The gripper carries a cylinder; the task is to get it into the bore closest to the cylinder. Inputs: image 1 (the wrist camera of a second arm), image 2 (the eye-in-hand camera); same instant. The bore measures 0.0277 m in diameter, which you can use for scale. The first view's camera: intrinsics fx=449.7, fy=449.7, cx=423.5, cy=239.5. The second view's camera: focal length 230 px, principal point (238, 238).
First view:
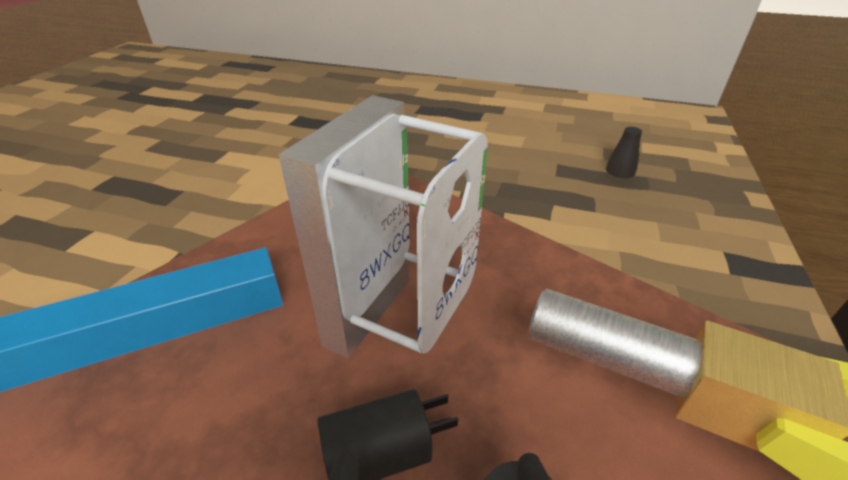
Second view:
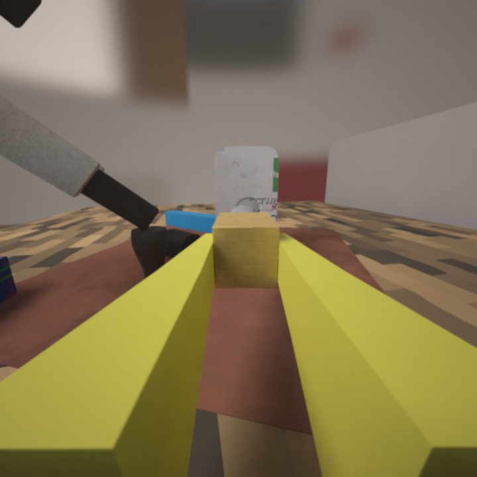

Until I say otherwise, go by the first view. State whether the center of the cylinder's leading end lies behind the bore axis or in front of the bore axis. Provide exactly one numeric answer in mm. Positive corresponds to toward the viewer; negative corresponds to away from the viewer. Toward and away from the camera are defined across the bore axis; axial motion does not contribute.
5
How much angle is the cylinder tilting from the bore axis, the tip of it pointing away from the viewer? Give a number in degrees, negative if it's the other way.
0.0
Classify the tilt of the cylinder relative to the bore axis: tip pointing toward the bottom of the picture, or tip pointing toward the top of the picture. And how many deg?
0.0°
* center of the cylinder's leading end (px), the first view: (535, 312)
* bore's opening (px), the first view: (455, 271)
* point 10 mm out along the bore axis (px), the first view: (472, 277)
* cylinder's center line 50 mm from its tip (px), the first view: (644, 352)
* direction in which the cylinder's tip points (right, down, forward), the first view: [-0.89, -0.29, 0.36]
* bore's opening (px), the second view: (248, 210)
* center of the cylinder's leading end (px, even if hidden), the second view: (242, 218)
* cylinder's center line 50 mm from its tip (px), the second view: (243, 229)
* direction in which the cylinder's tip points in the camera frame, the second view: [0.00, -0.25, 0.97]
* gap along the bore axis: 47 mm
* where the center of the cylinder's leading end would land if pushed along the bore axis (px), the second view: (241, 211)
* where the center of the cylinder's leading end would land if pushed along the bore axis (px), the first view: (448, 281)
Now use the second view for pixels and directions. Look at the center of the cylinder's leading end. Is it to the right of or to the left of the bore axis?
left
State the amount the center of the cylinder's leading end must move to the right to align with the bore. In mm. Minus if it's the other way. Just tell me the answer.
8
